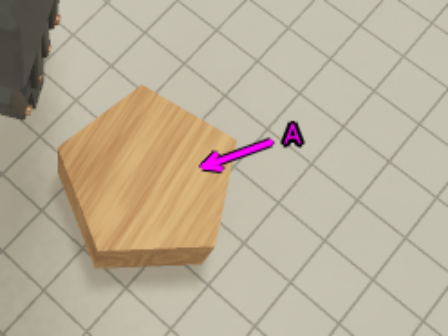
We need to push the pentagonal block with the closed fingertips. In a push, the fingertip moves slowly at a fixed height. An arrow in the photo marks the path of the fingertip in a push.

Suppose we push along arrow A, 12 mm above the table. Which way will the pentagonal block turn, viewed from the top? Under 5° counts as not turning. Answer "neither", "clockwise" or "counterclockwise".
neither
